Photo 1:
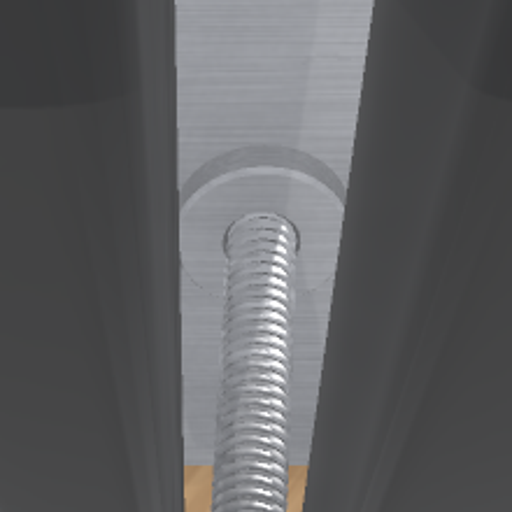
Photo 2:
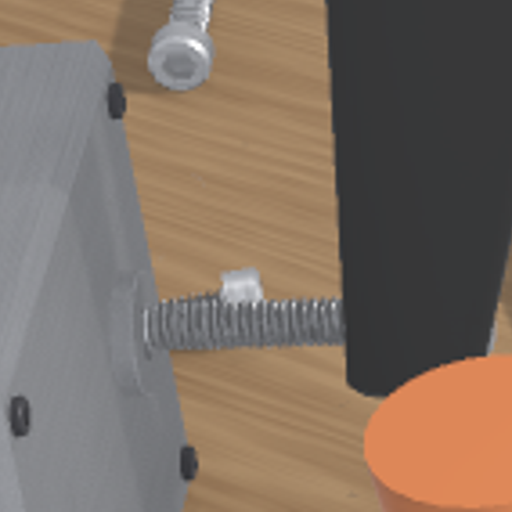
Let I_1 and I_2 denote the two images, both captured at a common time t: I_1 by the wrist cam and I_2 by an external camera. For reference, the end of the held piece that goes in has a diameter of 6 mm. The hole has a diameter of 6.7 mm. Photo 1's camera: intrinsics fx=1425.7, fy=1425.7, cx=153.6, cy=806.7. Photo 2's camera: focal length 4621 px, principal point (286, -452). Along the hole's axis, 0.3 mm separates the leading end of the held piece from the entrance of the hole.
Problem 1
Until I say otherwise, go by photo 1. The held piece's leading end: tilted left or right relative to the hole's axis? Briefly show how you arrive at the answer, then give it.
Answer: Leading end at (261, 236)
20 mm back along its center line: (253, 424)
If it were straight, that would be at (262, 423)
The difference has a component of 9.5 px left
At about 12.66 px/mm, that's 9.5 / 12.66 = 0.8 mm
Its back end leans asin(0.8 / 20) = 2° that way, so its leading end points right
=> right
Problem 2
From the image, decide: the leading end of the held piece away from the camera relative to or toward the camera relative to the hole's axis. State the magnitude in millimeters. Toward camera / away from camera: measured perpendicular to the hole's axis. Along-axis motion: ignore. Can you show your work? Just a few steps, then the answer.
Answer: Photo 1: leading end at (261, 236), hole at (261, 243)
Photo 2: leading end at (148, 327), hole at (147, 333)
Let g be the gap along the axis, d the offset away from photo 1's camera, and s the offset to the right in photo 1
s ≈ 0.0 mm
In photo 1 it looks -0.5 mm out along the axis: 0.69 g + 0.72 d = -0.5
In photo 2 it looks 0.1 mm out along the axis: 0.97 g + 0.13 d + 0.18 s = 0.1
Solving: g = 0.2 mm, d = -0.9 mm
=> toward, 0.9 mm
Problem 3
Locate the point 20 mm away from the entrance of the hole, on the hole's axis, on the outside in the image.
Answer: (262, 428)
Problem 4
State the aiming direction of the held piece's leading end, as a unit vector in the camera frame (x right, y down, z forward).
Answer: [0.07, -0.91, 0.42]
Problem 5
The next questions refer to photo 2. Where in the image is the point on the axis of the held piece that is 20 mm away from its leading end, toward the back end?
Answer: (310, 322)
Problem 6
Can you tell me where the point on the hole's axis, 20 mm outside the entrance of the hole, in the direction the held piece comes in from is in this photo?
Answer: (310, 324)
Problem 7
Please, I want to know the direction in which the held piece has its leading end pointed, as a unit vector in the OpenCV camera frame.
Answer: [-0.97, 0.07, 0.22]
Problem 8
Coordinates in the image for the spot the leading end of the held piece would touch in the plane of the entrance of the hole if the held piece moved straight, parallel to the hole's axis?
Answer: (146, 327)
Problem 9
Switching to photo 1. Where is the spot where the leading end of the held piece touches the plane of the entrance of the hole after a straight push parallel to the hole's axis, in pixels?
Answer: (261, 234)
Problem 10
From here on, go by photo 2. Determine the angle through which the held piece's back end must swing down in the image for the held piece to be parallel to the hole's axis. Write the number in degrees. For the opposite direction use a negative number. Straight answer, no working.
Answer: -1
